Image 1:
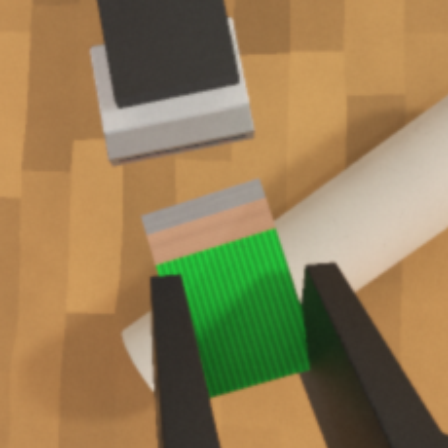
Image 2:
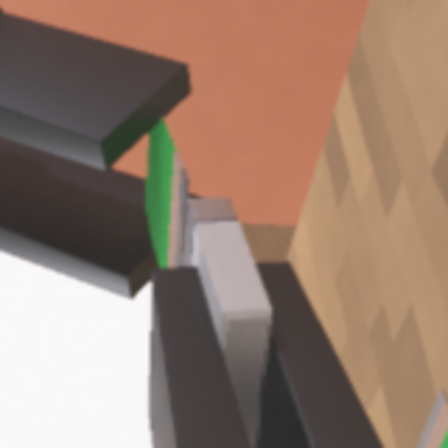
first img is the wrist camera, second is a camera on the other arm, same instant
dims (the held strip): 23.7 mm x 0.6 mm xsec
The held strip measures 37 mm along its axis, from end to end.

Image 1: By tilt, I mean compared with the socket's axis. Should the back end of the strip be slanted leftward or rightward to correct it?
It should be slanted leftward.

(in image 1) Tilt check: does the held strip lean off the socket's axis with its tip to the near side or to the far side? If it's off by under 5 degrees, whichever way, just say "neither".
neither

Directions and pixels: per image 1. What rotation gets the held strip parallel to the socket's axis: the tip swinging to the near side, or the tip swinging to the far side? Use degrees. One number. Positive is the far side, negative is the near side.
0

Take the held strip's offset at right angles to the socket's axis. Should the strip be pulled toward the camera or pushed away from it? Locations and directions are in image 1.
pushed

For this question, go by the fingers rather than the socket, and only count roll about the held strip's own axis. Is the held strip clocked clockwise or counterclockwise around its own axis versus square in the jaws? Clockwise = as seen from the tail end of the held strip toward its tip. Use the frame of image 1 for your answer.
counterclockwise

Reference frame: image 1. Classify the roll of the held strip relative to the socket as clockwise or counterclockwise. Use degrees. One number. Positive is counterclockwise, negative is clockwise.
2

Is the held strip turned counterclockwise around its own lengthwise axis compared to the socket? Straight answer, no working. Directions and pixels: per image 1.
yes
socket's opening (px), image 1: (181, 149)
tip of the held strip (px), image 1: (199, 197)
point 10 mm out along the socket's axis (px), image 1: (190, 198)
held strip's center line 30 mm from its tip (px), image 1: (247, 349)
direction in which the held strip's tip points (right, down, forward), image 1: [-0.28, -0.94, 0.20]
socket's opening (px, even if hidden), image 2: (203, 287)
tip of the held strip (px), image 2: (182, 253)
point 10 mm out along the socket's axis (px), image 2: (190, 245)
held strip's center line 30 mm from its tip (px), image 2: (153, 169)
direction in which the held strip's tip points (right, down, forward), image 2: [0.04, 0.44, -0.90]
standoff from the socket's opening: 10 mm
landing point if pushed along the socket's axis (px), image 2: (195, 297)
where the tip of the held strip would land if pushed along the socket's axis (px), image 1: (189, 145)

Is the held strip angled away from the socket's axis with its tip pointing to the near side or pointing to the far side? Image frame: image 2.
near side

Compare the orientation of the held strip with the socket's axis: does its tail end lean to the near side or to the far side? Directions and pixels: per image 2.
far side
